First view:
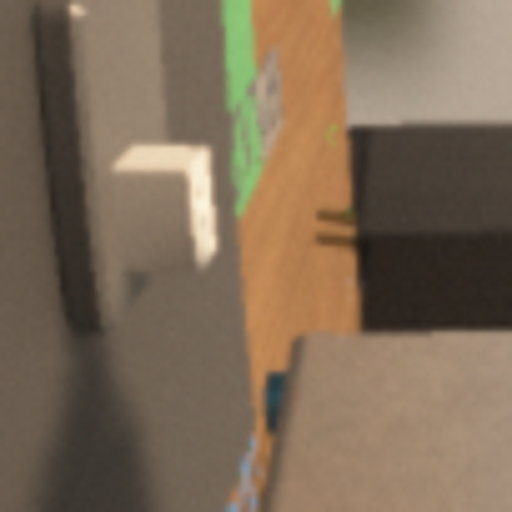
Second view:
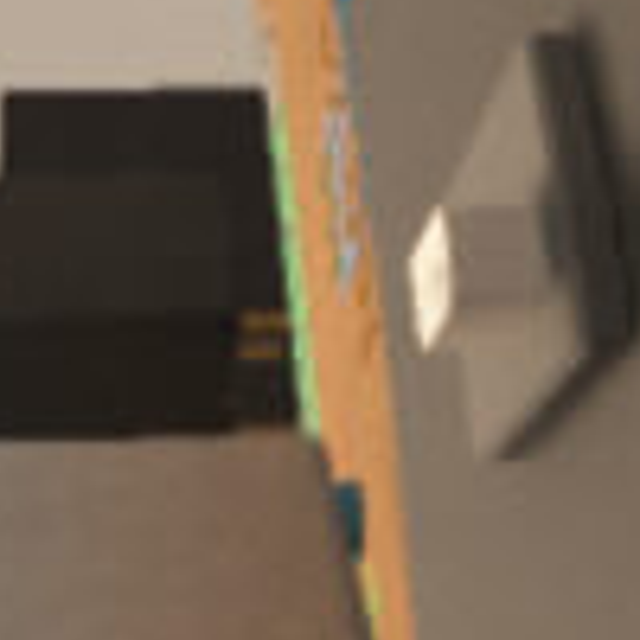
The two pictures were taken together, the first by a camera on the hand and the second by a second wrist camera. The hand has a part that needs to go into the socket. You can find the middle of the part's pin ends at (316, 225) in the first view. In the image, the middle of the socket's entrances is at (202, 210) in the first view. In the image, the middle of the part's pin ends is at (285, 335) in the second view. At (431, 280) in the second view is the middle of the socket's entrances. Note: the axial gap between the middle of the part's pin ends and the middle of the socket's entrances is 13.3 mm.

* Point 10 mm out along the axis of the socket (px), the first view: (291, 210)
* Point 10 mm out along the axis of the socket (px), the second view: (318, 285)
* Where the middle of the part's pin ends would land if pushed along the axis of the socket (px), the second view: (437, 327)
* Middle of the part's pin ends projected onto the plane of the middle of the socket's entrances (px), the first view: (193, 224)
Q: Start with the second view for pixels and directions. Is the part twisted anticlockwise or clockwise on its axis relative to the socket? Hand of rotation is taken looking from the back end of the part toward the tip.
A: Anticlockwise
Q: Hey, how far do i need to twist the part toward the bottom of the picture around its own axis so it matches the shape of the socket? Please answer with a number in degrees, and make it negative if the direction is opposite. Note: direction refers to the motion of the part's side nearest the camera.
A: 25
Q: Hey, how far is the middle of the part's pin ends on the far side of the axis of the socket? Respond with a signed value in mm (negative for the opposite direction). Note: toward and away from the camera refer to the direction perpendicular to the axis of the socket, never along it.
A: -1.7
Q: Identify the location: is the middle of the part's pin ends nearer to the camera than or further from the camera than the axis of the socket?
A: Nearer
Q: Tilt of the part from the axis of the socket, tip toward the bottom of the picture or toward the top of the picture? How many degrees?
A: Hard to tell from this view: somewhere between 15 degrees up and 13 degrees down. A closer look or another angle would help.
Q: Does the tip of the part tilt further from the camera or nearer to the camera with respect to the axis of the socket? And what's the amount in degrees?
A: Can't tell exactly from this view: somewhere between 2 degrees further and 30 degrees further. I'd look again from closer, or from another side.
